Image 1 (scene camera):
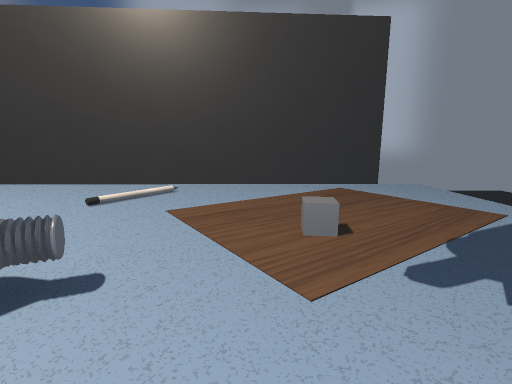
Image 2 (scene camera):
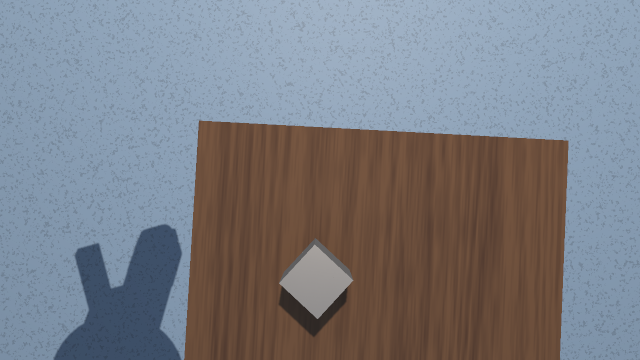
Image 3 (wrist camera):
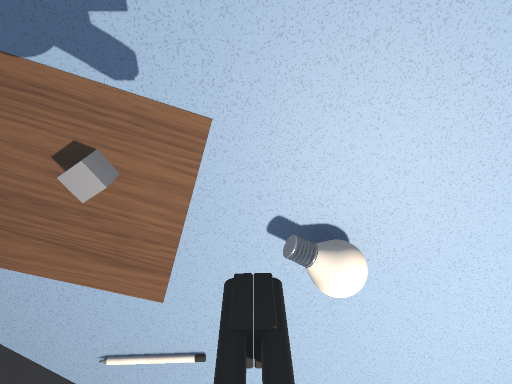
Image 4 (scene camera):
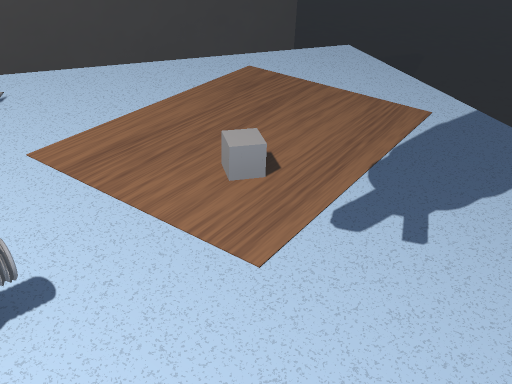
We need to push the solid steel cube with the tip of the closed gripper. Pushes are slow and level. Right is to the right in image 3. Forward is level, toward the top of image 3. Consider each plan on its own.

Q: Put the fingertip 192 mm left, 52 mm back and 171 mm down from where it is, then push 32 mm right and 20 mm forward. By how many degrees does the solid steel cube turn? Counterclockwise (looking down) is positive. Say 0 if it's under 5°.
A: 0

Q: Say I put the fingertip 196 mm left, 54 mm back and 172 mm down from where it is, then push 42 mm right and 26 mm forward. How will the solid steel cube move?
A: It slides along with almost no turn.

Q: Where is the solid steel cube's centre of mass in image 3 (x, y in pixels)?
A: [89, 175]

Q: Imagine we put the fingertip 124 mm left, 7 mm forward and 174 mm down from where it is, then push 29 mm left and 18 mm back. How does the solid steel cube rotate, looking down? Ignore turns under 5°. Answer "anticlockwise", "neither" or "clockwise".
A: anticlockwise

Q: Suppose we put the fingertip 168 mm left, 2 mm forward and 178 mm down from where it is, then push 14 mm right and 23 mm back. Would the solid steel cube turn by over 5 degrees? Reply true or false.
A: false

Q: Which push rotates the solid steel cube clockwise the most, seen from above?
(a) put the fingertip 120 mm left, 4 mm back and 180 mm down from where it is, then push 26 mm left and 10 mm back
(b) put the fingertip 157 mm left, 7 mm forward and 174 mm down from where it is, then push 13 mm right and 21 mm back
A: (b)
